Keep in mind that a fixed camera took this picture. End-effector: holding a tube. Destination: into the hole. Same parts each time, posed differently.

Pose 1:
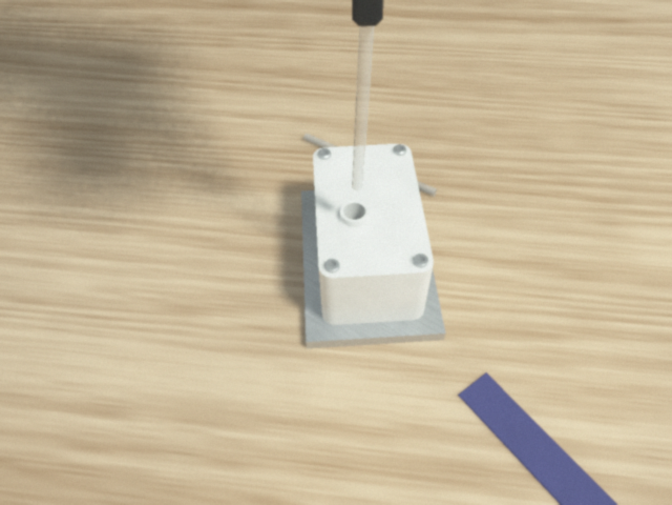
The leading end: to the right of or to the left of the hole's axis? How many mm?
Right, 1.0 mm

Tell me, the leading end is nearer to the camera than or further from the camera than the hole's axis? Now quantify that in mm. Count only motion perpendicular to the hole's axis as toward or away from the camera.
Nearer, 5.2 mm
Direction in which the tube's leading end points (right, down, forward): [-0.01, 0.59, 0.81]

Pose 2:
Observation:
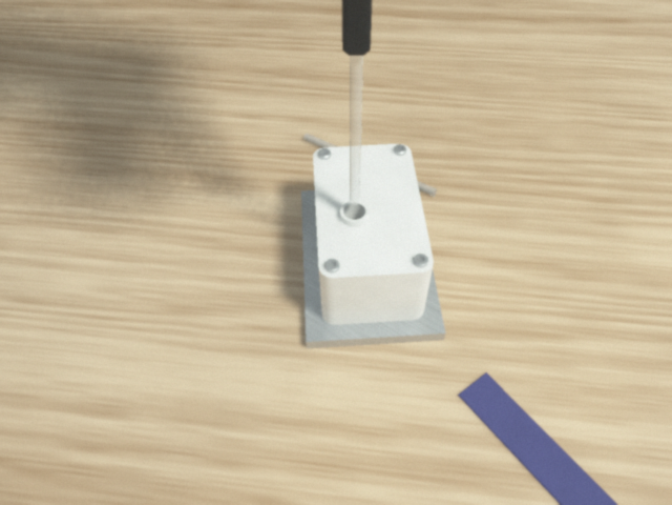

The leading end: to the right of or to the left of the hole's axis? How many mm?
0.0 mm

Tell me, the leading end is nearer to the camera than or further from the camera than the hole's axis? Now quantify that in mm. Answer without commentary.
0.0 mm
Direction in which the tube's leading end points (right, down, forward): [0.02, 0.61, 0.79]

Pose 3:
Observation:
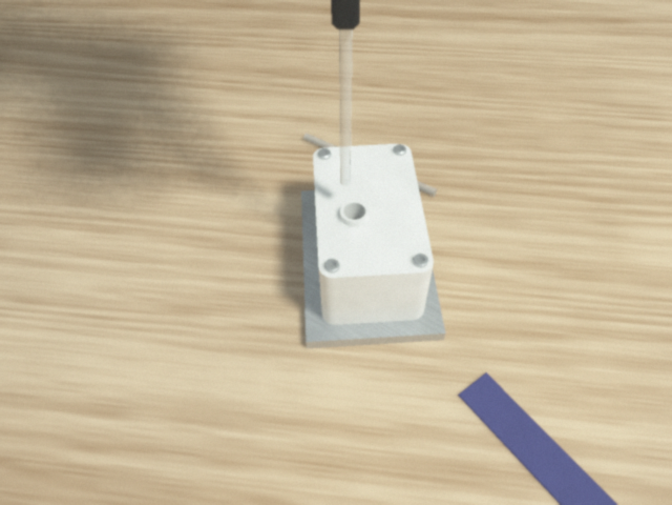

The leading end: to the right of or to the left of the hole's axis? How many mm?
Left, 4.1 mm

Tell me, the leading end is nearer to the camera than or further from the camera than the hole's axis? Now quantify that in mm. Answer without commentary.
Further, 6.4 mm
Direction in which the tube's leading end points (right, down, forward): [0.01, 0.61, 0.79]

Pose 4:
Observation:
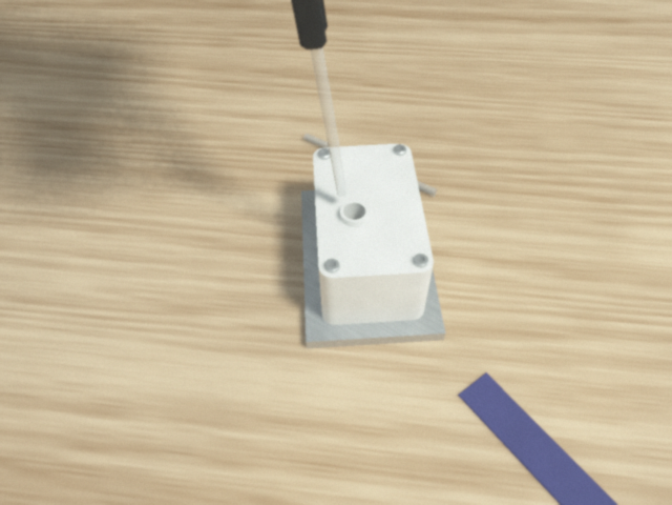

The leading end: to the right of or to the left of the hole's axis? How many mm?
Left, 5.5 mm

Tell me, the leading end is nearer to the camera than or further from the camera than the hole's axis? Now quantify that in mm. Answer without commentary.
Further, 5.9 mm
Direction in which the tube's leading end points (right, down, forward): [0.13, 0.61, 0.79]

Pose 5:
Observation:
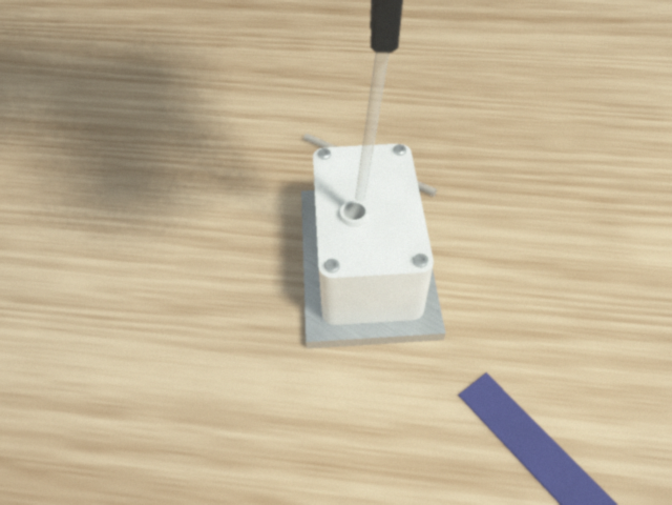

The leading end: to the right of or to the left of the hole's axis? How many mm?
Right, 2.3 mm

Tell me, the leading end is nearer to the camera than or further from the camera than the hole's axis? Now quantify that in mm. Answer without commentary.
Further, 0.6 mm
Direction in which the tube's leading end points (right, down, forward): [-0.07, 0.60, 0.80]

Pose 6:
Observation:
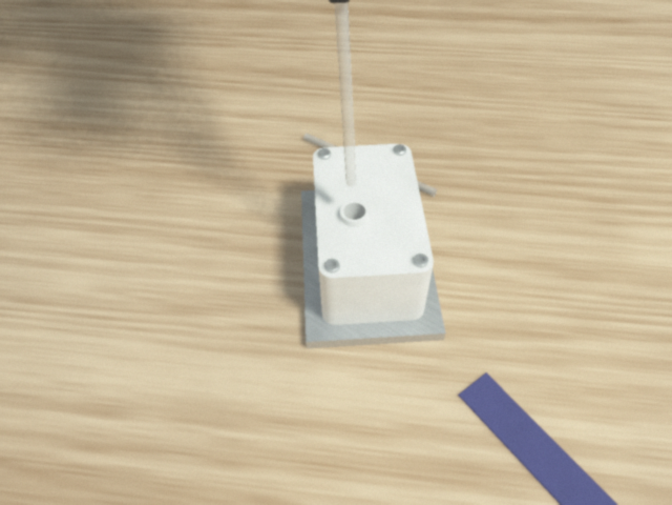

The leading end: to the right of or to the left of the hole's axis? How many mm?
Left, 1.5 mm

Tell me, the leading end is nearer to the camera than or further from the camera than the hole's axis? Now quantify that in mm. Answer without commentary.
Further, 0.7 mm
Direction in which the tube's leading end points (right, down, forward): [0.06, 0.74, 0.67]

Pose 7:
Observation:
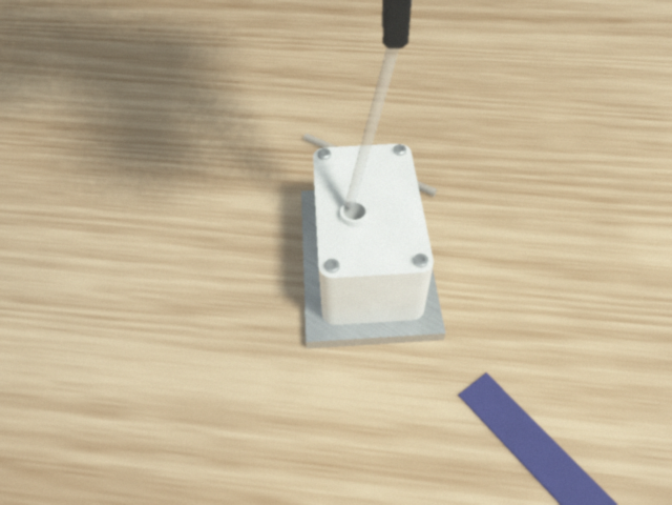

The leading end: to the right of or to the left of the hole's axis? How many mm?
Left, 2.1 mm

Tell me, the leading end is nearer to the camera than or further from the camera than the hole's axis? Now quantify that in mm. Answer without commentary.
Further, 2.7 mm
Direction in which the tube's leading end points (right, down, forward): [-0.20, 0.72, 0.66]

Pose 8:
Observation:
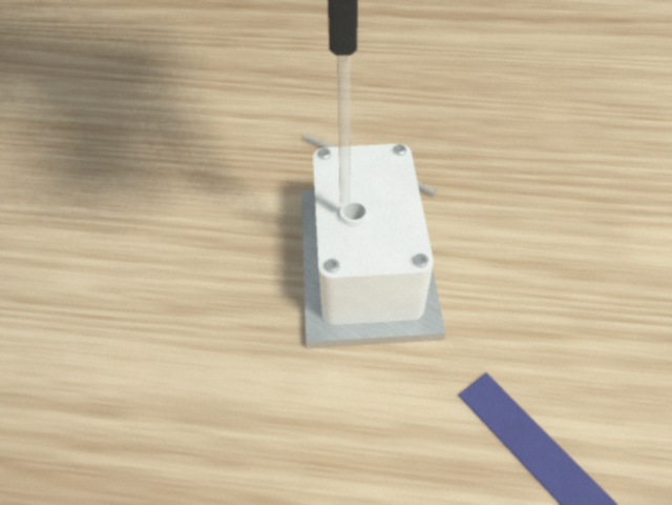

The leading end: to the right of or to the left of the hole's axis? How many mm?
Left, 4.3 mm

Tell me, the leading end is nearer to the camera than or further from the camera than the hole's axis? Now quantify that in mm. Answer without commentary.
Nearer, 0.1 mm
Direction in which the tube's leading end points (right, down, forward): [0.02, 0.61, 0.79]
